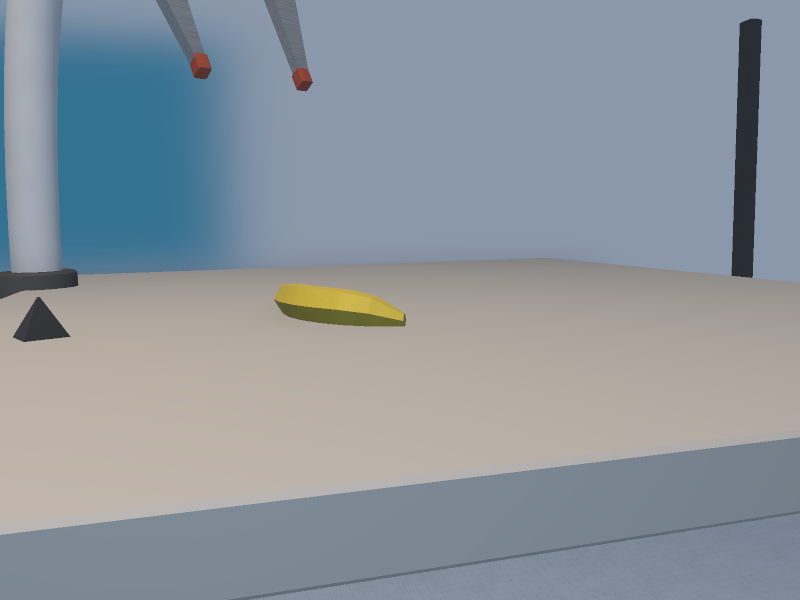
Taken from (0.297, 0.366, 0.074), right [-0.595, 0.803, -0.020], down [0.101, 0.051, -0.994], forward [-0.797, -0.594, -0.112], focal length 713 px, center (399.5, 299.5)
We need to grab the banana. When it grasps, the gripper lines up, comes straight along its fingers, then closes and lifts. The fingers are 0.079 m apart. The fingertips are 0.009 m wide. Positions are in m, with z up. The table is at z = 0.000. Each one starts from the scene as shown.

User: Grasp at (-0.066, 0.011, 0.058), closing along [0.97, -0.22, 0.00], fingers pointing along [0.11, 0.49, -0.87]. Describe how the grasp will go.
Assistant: The fingers miss it, and close on air.

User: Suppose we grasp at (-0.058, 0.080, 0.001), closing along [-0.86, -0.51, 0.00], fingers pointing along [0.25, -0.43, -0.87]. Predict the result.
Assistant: A finger hits the banana on the way in.

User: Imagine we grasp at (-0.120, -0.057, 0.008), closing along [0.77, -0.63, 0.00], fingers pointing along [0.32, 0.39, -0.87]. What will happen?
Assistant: It's held firmly, and lifts cleanly.

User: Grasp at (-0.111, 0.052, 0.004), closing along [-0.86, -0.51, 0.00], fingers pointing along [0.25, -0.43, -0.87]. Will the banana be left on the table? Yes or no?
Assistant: No

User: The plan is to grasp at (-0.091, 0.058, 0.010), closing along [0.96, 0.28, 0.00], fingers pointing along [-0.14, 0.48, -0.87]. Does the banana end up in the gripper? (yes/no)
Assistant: yes

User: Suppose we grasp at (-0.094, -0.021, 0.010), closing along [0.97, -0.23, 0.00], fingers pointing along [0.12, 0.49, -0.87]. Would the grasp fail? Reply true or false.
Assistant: false
